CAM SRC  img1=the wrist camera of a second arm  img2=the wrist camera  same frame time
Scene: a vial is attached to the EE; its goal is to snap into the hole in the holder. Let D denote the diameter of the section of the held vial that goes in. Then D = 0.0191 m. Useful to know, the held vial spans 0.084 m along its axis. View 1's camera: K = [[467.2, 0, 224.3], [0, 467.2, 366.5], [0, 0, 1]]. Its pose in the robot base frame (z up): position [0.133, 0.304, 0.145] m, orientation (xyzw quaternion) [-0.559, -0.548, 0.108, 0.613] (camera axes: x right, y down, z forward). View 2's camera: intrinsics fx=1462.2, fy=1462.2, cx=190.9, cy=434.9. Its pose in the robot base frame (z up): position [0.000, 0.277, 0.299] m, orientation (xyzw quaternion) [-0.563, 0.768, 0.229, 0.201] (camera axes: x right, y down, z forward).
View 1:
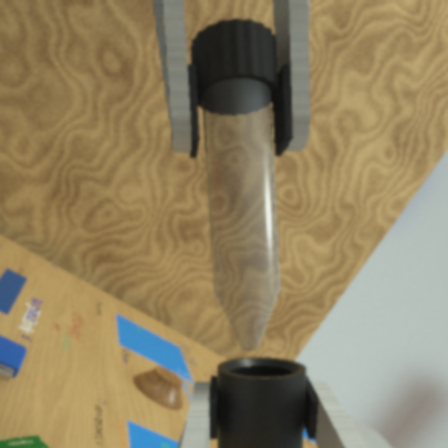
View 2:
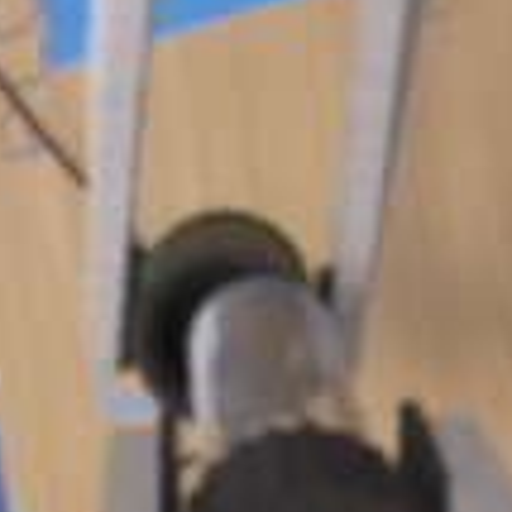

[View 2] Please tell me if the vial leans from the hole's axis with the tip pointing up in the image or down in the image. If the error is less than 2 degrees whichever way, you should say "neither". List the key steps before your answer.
Tip at [256, 306]
50 mm back along its center line: [283, 448]
If it were straight, that would be at [264, 377]
The difference has a component of 72.2 px down in the image
At about 8.87 px/mm, that's 72.2 / 8.87 = 8.1 mm
Its rear end leans asin(8.1 / 50) = 9° that way, so its tip points up in the image
Answer: Up
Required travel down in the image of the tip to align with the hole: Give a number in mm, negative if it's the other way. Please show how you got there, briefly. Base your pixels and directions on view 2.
Tip at [256, 306], hole at [223, 339]
Gap along the axis ≈ 6.9 mm
Pushed straight in, it lands at [255, 298]
Its miss has a component of 41.0 px up in the image
Scale that way ≈ 6.72 px/mm
Offset = 41.0 / 6.72 = 6.1 mm
Answer: 6.1
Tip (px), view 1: [250, 349]
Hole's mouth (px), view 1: [261, 366]
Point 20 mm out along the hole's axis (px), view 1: [262, 302]
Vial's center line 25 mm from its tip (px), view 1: [245, 262]
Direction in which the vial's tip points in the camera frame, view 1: [0.06, 0.99, 0.09]
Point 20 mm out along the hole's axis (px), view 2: [223, 366]
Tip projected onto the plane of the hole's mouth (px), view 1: [249, 372]
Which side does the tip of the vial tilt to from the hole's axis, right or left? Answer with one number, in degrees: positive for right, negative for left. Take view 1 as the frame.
4
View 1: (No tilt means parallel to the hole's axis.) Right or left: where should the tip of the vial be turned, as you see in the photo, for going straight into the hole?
left
